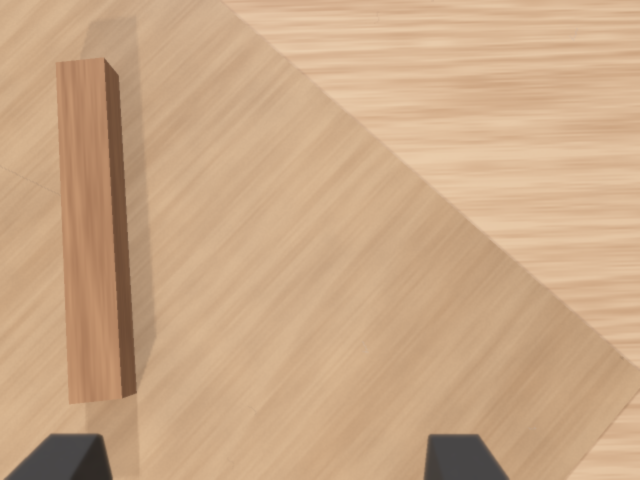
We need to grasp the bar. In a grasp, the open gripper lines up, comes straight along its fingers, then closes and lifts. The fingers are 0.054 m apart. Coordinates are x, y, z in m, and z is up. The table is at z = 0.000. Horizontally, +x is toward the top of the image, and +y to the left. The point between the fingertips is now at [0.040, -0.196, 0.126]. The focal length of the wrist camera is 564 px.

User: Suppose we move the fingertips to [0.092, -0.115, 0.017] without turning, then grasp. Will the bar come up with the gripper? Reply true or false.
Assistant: true

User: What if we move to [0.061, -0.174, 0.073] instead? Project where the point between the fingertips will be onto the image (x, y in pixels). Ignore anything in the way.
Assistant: [207, 330]

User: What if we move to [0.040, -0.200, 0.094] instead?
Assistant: [301, 425]

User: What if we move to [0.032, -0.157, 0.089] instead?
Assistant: [117, 456]
